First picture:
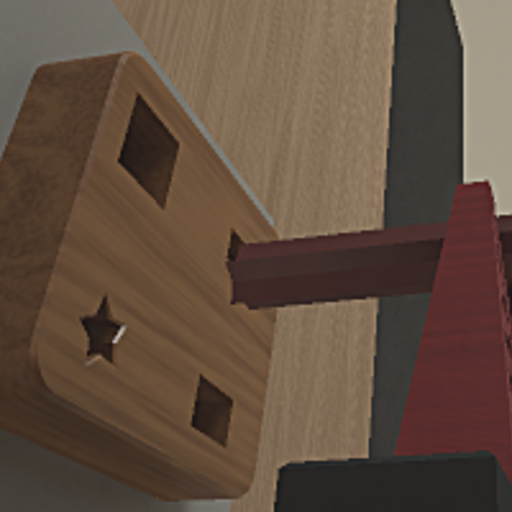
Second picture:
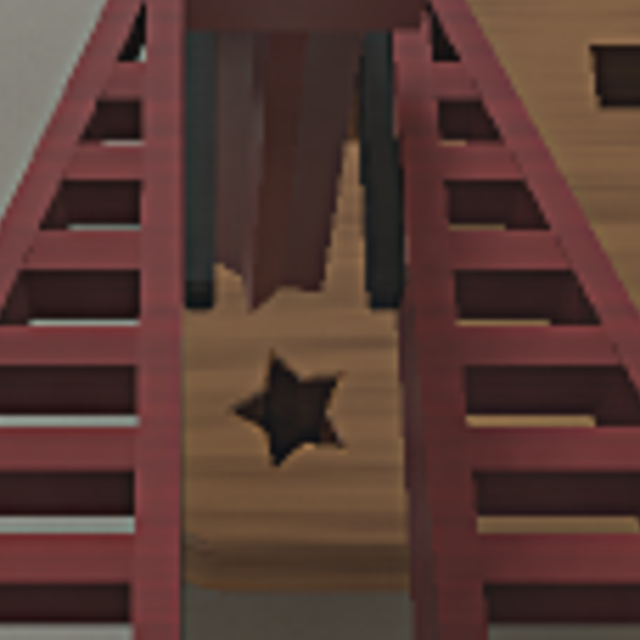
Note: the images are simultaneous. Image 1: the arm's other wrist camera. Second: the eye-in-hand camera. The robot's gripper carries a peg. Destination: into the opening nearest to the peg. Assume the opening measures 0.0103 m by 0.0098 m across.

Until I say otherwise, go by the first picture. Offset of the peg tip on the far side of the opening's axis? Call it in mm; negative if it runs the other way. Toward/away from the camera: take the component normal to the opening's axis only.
0.3
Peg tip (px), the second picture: (269, 257)
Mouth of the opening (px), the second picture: (292, 411)
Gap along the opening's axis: 22.1 mm
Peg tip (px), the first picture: (240, 278)
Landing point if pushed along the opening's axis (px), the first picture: (102, 291)
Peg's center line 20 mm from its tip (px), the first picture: (374, 265)
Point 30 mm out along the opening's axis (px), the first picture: (295, 318)
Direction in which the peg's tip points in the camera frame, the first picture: [-0.98, 0.11, 0.17]
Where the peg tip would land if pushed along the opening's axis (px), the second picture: (260, 349)
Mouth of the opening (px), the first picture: (103, 334)
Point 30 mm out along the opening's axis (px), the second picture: (312, 289)
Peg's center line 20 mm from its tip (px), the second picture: (279, 145)

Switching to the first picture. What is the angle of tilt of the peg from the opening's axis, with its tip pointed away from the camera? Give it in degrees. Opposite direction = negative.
0

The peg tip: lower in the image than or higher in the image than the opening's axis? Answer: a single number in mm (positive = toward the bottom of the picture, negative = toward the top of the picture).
-6.3

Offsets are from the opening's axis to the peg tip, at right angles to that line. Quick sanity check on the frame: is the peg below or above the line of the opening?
Above
